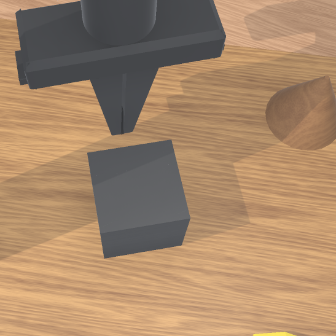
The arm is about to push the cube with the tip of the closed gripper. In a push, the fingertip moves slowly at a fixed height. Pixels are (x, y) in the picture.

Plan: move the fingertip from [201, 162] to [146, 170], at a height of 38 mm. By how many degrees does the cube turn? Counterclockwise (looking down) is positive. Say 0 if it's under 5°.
24
